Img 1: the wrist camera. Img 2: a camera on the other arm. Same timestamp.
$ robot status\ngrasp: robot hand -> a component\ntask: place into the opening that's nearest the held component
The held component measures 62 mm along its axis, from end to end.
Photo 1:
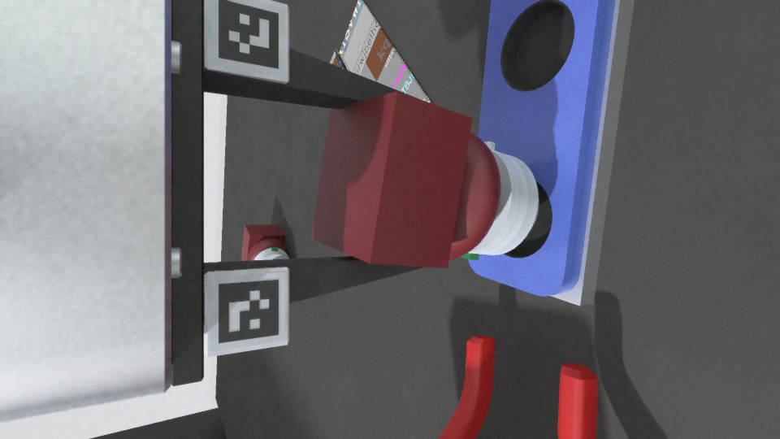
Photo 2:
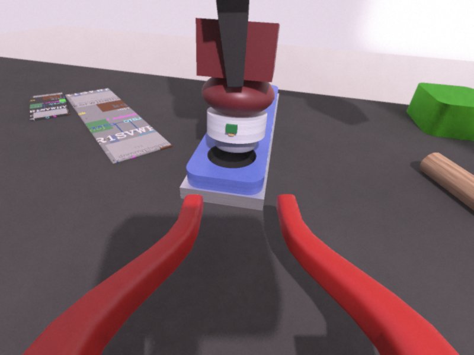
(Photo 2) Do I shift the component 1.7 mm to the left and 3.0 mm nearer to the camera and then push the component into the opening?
Not yet. Swing the component's rear end 6 degrees nearer to the camera, pivoting on its tip. Then make that move, and slide it straight in.
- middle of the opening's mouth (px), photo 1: [515, 216]
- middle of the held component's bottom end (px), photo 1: [509, 207]
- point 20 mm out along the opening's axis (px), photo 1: [474, 216]
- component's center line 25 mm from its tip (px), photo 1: [454, 197]
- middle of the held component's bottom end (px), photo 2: [235, 144]
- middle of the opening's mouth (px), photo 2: [231, 154]
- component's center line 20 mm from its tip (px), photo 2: [237, 110]
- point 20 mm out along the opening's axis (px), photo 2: [232, 122]
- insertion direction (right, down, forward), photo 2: [-0.04, 0.81, 0.59]
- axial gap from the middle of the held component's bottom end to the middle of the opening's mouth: 5.2 mm
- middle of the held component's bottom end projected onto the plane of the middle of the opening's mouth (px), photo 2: [234, 152]
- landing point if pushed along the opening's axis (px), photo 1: [519, 207]
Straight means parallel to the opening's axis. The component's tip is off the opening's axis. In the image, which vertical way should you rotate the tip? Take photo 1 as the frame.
Up
